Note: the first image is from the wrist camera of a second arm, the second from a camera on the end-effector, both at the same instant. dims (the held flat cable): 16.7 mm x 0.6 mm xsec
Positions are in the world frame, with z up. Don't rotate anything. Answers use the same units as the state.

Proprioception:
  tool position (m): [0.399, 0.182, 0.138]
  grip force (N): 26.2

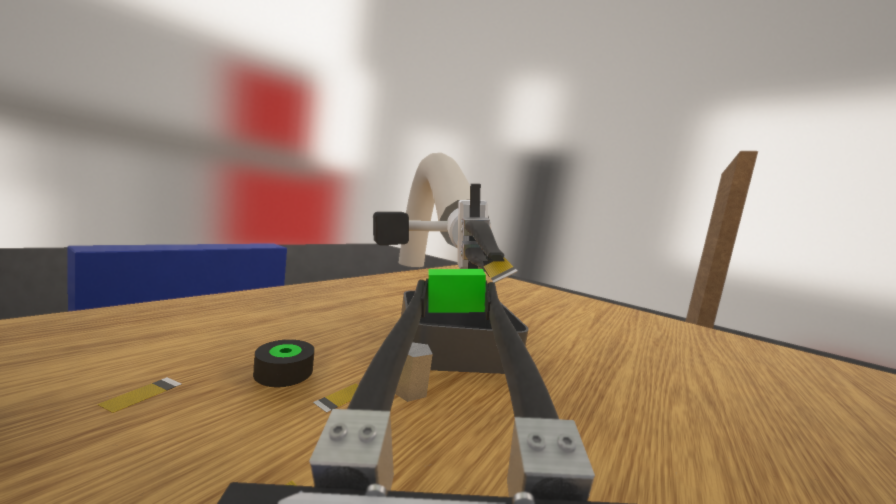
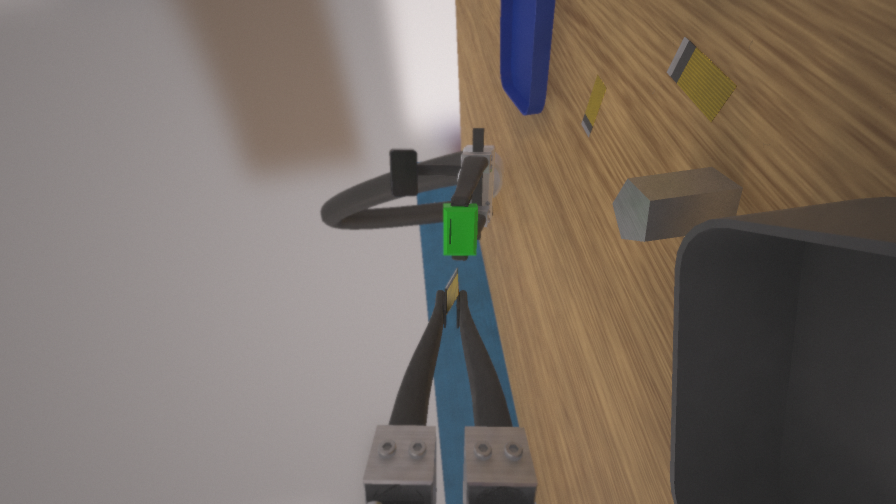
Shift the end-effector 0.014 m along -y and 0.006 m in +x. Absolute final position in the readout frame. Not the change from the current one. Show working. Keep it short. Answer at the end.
Now at [0.399, 0.182, 0.138]
Move by [0.006, -0.014, 0.000]
x: 0.399 + 0.006 = 0.405
y: 0.182 - 0.014 = 0.168
z: 0.138 + 0.000 = 0.138
Final answer: [0.405, 0.168, 0.138]

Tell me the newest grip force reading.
26.2 N
